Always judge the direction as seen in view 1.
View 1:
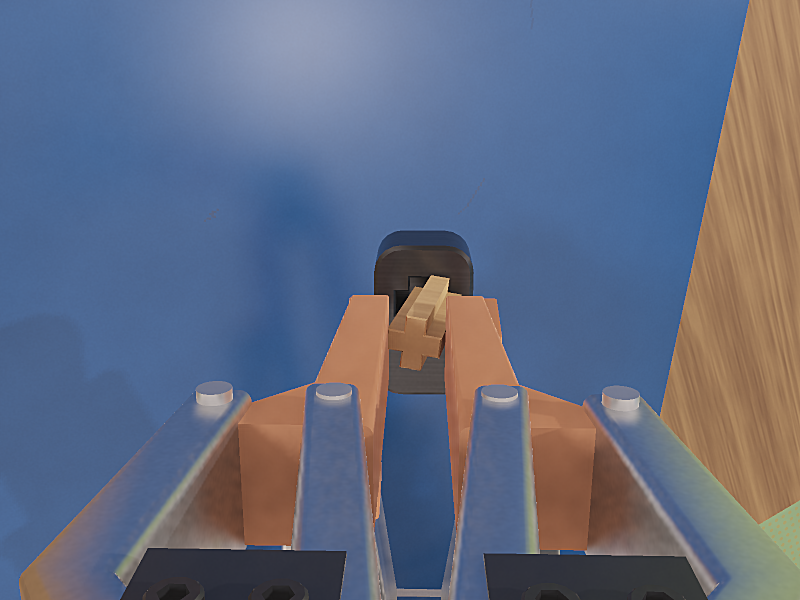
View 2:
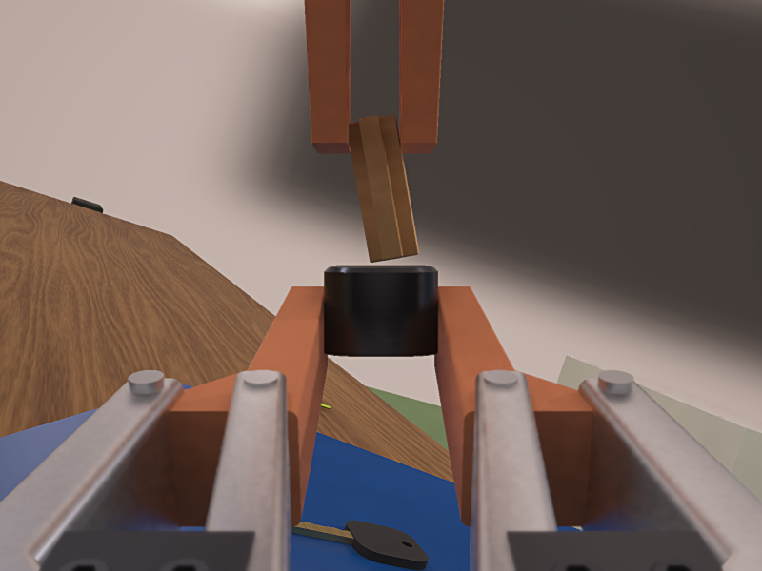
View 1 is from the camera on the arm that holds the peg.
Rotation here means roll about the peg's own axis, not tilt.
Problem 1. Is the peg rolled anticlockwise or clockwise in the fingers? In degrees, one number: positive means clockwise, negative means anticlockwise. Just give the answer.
7
